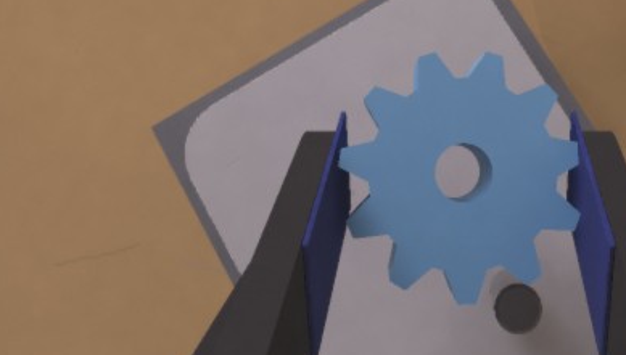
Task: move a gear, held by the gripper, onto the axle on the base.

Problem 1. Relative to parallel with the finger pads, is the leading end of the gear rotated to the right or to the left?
Left
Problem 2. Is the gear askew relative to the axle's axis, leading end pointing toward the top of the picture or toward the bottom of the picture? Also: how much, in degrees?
1.3 deg up
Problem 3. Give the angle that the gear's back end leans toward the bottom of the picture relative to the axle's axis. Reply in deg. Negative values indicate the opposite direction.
1.3
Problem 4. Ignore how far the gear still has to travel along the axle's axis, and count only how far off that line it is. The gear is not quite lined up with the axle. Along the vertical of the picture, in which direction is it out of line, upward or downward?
Upward
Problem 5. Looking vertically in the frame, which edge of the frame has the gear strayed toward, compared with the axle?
The top edge
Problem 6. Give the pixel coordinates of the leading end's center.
(454,171)
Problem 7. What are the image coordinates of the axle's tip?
(518,309)
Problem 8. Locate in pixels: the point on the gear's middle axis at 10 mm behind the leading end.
(460,172)
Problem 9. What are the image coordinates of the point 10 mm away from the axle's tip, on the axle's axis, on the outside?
(523,320)
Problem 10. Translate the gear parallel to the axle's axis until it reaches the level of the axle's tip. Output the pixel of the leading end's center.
(454,171)
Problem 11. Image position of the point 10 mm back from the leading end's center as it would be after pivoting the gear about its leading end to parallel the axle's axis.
(453,170)
